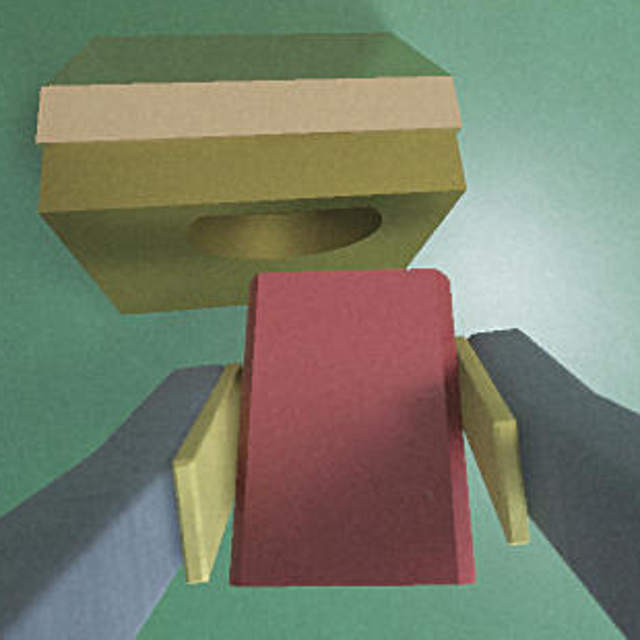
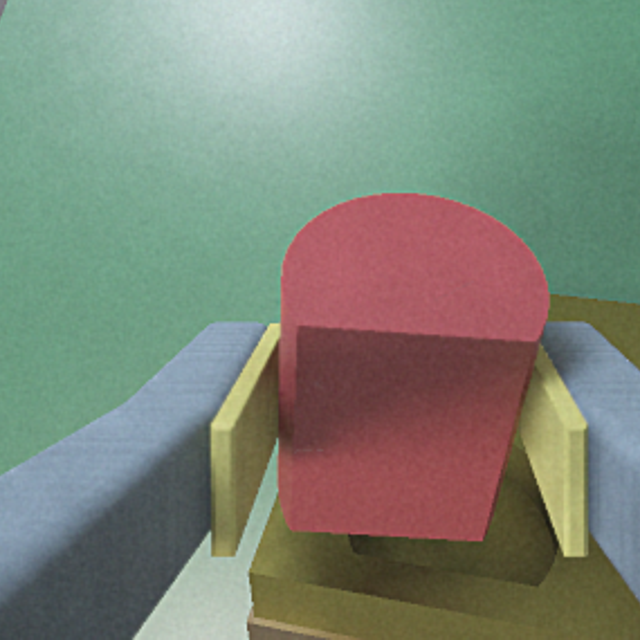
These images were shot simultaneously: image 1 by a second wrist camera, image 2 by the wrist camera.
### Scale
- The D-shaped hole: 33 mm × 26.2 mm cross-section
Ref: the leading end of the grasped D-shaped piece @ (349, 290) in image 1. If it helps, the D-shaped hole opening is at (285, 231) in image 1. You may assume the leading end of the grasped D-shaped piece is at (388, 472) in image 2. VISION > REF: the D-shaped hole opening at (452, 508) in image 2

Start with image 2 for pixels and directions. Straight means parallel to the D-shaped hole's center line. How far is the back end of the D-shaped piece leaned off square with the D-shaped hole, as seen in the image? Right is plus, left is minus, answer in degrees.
6°

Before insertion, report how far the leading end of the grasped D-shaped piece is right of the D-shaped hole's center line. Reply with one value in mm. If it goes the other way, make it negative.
-10

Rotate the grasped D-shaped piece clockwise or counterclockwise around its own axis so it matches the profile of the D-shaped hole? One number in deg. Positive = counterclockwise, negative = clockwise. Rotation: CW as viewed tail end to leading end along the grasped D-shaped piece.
-11

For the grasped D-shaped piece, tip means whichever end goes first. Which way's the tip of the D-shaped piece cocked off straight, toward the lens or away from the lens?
Away

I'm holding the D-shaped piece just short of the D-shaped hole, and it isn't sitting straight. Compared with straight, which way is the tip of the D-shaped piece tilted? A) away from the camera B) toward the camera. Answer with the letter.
A

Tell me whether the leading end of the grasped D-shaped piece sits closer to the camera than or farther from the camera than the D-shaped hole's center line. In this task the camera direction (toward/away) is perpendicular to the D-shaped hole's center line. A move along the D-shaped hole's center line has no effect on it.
Closer
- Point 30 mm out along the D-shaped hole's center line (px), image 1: (298, 421)
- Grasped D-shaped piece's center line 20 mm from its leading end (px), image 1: (351, 426)
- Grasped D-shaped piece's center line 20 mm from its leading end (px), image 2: (401, 380)
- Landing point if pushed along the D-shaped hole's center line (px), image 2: (388, 527)
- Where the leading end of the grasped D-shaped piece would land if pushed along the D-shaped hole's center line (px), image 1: (342, 218)

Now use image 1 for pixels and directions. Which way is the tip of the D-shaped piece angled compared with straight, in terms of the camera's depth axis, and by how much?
Away from the camera, 5°

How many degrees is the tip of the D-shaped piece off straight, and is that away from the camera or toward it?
5°, away from the camera
